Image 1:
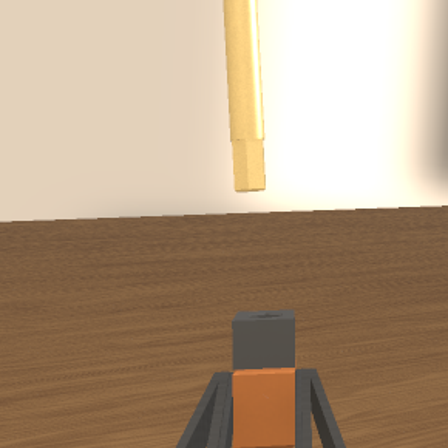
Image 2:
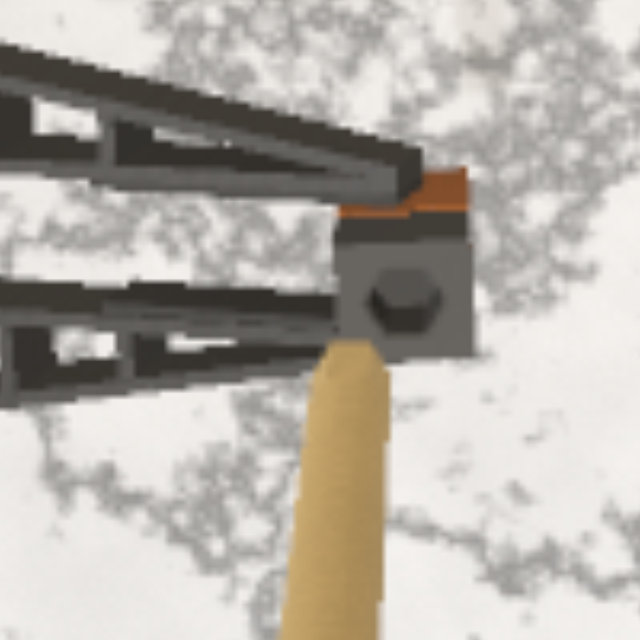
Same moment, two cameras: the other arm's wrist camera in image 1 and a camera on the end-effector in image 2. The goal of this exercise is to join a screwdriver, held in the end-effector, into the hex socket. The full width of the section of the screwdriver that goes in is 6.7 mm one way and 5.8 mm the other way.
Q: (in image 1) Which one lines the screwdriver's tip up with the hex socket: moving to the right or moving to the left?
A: Right
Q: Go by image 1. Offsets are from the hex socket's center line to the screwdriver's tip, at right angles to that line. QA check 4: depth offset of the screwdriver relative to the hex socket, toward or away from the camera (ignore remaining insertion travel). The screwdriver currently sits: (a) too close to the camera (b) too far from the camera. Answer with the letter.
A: a
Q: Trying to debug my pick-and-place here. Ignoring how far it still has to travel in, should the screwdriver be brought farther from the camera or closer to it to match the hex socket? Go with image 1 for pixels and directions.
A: Farther
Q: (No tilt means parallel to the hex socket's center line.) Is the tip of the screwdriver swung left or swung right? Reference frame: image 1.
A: It's swung right.
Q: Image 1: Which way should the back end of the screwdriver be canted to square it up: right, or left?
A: It should be canted right.
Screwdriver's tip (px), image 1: [250, 191]
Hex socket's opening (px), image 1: [264, 315]
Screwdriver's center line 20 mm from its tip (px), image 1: [244, 89]
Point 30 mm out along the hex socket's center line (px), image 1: [262, 162]
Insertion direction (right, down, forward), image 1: [0.03, 1.00, -0.09]
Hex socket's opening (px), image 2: [405, 302]
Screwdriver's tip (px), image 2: [351, 375]
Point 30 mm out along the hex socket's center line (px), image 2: [403, 420]
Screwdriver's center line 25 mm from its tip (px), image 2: [343, 476]
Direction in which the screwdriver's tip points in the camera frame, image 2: [-0.07, -0.23, 0.97]
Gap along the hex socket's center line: 24.2 mm
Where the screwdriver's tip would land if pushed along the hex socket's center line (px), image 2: [357, 282]
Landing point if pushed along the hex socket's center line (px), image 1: [252, 318]
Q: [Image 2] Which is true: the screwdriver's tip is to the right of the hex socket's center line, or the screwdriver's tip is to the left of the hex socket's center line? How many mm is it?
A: Left, 4.4 mm
